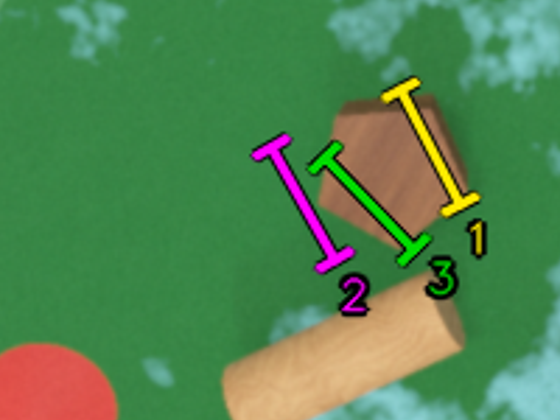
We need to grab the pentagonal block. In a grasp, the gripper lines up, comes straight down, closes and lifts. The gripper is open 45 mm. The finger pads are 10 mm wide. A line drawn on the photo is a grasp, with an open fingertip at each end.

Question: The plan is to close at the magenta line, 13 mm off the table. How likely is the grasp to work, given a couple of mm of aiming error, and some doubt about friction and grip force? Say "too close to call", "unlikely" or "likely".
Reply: unlikely
